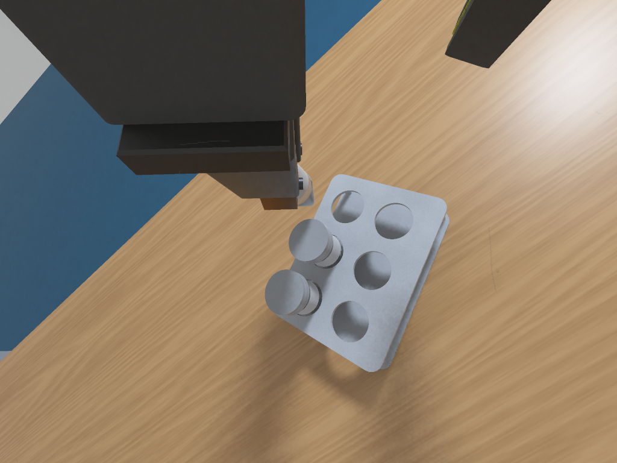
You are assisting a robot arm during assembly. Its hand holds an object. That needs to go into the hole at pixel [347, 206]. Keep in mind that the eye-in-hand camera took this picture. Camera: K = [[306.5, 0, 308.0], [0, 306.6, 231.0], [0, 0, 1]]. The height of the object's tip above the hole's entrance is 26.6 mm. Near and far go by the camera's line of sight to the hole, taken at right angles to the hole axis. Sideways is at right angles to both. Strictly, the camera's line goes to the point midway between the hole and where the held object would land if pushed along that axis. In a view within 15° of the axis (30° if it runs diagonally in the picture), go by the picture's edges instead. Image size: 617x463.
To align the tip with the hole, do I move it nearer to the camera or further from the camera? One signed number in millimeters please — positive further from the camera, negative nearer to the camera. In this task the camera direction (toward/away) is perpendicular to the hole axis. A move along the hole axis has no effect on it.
-7.3

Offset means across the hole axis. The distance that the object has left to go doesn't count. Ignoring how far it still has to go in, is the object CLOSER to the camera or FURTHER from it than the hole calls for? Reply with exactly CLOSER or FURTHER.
FURTHER

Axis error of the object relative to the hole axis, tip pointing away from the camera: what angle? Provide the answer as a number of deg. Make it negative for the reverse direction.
0

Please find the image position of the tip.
(310,202)

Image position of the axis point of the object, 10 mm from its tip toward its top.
(303,196)

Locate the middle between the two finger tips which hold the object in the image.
(280,176)

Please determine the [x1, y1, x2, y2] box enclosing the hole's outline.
[330, 190, 364, 223]

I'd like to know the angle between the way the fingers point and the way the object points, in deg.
27 degrees

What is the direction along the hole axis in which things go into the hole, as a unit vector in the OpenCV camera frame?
[0.45, 0.30, 0.84]

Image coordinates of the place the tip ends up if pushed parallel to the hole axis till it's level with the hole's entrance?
(326,215)
